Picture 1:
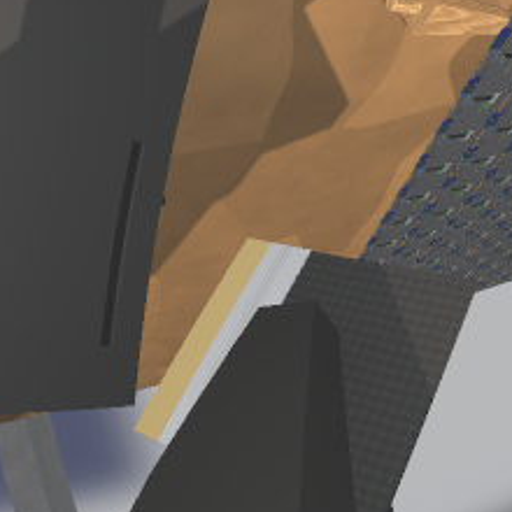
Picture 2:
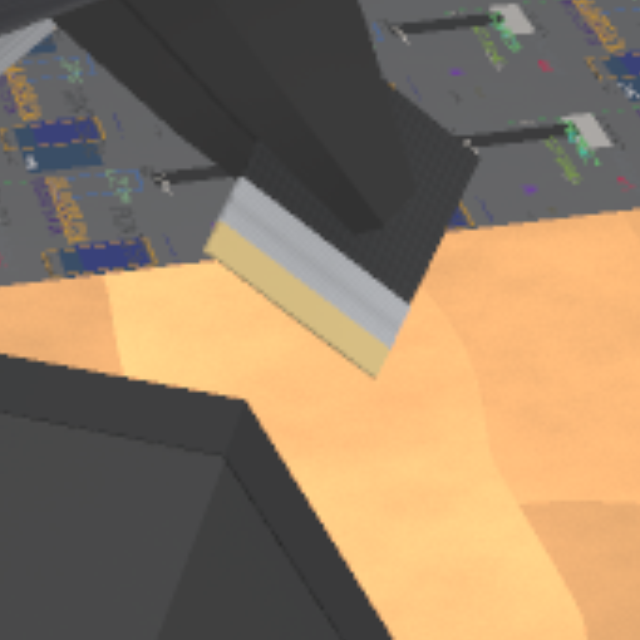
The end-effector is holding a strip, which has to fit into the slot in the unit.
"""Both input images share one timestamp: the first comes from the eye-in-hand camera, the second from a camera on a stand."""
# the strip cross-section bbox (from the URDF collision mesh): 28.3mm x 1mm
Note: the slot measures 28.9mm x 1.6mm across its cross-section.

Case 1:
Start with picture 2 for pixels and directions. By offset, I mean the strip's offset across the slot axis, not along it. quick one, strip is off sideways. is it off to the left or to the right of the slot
to the left
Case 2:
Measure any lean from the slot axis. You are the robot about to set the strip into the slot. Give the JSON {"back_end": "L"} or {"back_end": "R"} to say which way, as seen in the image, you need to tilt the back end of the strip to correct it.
{"back_end": "L"}
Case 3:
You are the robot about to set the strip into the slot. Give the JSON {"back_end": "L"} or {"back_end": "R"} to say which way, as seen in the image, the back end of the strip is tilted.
{"back_end": "R"}
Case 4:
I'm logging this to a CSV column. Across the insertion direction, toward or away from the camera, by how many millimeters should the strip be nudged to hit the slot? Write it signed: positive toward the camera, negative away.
-7
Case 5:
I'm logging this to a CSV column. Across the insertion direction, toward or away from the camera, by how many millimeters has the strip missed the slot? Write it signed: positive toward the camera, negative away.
7
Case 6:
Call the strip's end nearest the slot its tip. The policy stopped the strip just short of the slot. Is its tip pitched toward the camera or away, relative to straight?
Its tip is pitched away from the camera.
